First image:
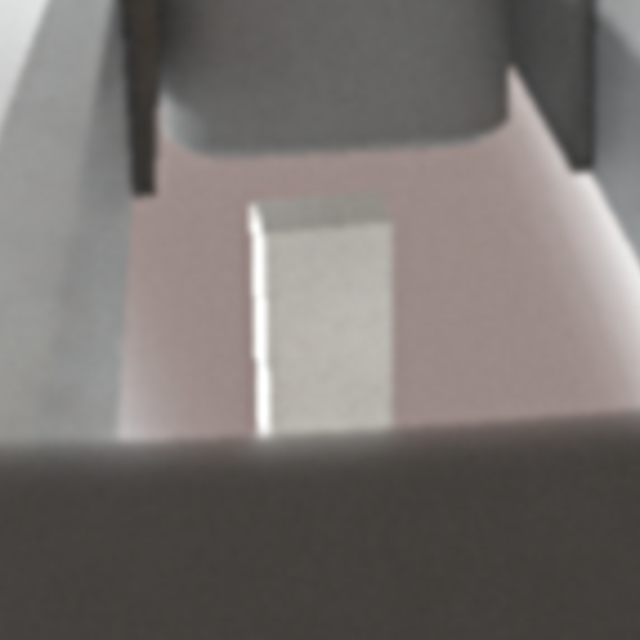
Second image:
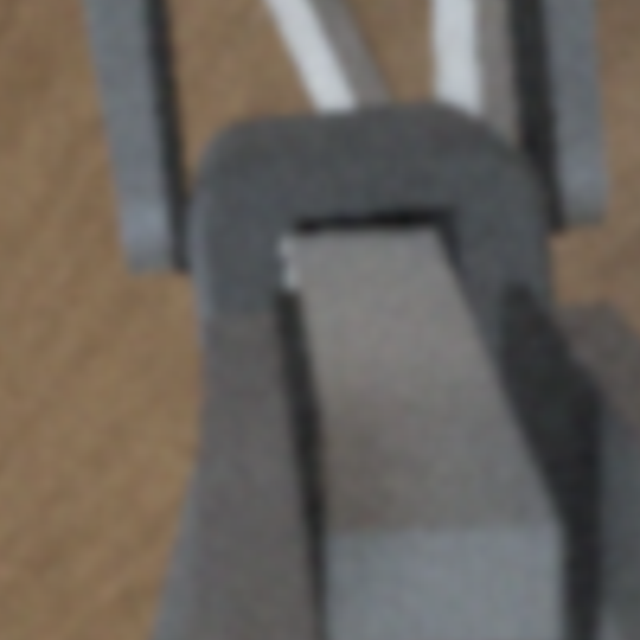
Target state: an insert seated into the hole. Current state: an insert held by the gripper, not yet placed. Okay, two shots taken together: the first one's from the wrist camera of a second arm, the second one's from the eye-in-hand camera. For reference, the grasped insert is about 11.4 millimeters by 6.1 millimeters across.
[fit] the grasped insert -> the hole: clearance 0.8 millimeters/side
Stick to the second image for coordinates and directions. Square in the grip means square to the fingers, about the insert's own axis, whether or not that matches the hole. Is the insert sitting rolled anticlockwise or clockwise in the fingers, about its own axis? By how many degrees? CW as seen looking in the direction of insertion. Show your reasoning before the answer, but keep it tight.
Across its tip, its midline runs from (286, 275) to (434, 270)
Square in the fingers, that would run from (286, 275) to (434, 270)
So it's rolled about 0°
=> 0°
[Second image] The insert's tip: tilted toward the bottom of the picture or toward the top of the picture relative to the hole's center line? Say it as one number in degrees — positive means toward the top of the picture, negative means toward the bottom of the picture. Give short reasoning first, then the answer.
Tip at (360, 272)
50 mm back along its center line: (405, 446)
If it were straight, that would be at (402, 387)
The difference has a component of 58.9 px toward the bottom of the picture
At about 16.92 px/mm, that's 58.9 / 16.92 = 3.5 mm
Its rear end leans asin(3.5 / 50) = 4° that way, so its tip points toward the top of the picture
=> 4
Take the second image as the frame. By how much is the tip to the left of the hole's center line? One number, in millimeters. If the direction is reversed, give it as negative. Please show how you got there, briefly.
Tip at (360, 272), hole at (381, 259)
Gap along the axis ≈ 8.6 mm
Pushed straight in, it lands at (355, 258)
Its miss has a component of 25.6 px to the left
Scale that way ≈ 12.44 px/mm
Offset = 25.6 / 12.44 = 2.1 mm
=> 2.1
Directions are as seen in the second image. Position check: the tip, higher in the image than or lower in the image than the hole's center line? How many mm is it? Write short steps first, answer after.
Tip at (360, 272), hole at (381, 259)
Gap along the axis ≈ 8.6 mm
Pushed straight in, it lands at (355, 258)
Its miss has a component of 0.9 px toward the top of the picture
Scale that way ≈ 12.37 px/mm
Offset = 0.9 / 12.37 = 0.1 mm
=> Higher, 0.1 mm
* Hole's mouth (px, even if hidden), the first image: (342, 118)
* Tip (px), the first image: (321, 212)
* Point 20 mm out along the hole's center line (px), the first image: (346, 325)
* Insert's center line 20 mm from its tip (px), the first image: (324, 402)
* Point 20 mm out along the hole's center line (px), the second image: (396, 294)
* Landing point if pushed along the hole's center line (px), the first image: (319, 120)
